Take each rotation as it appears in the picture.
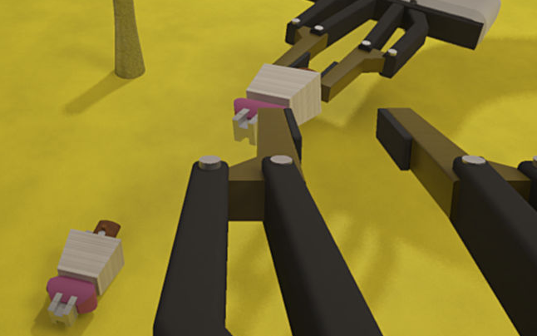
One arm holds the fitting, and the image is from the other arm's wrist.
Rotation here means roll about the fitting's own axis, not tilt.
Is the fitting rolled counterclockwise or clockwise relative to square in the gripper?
Counterclockwise

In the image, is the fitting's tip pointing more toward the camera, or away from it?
Toward
